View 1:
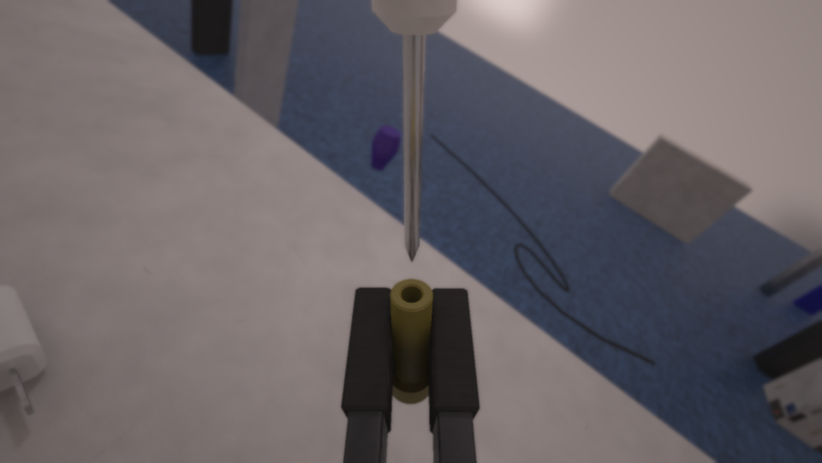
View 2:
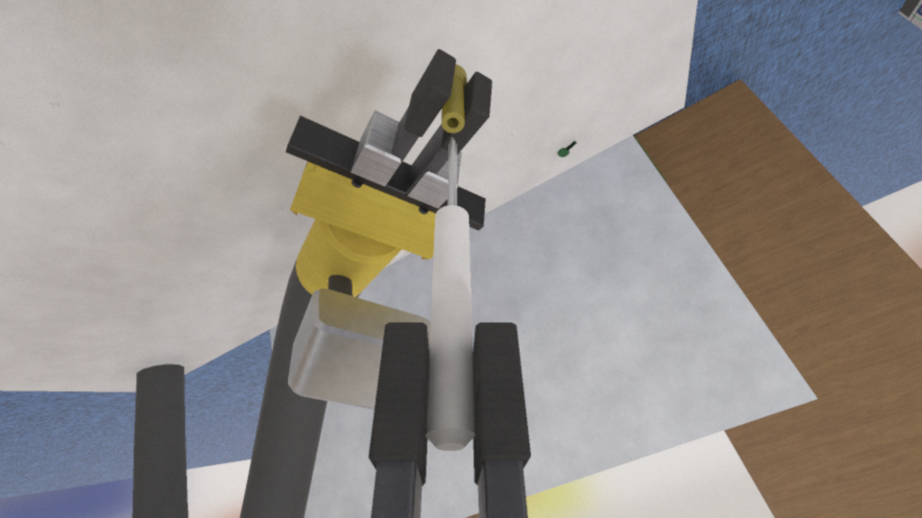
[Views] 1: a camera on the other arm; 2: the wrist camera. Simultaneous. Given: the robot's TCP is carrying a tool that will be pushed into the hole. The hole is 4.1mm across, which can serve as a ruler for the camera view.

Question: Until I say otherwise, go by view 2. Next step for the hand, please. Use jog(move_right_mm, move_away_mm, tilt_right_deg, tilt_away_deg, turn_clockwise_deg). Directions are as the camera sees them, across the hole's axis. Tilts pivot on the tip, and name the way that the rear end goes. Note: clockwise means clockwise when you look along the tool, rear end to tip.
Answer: jog(0.0, 0.0, 0, 0, 0)
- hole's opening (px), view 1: (411, 293)
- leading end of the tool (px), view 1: (411, 261)
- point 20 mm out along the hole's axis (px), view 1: (412, 207)
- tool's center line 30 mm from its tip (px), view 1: (413, 86)
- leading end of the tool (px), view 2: (452, 137)
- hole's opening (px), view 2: (452, 123)
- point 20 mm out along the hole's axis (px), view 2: (452, 158)
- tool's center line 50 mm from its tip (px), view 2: (451, 250)
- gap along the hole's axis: 8 mm
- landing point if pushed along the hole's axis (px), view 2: (452, 123)
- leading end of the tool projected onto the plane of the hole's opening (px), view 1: (411, 293)
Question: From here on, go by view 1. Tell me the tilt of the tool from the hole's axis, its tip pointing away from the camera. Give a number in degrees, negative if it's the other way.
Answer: 0
